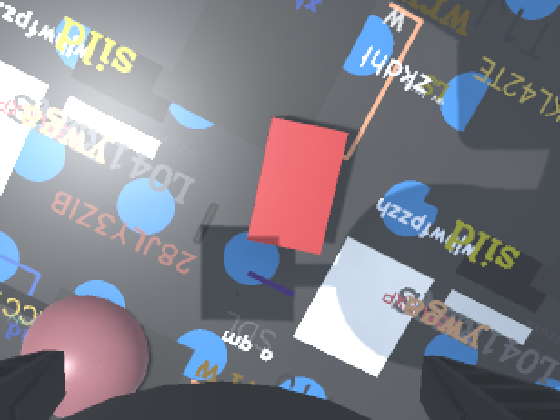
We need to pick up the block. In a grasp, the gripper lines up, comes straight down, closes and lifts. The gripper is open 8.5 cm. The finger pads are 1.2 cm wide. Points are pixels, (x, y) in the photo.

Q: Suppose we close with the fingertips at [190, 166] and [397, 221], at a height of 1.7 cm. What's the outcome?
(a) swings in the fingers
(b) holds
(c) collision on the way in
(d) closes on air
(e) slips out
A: b
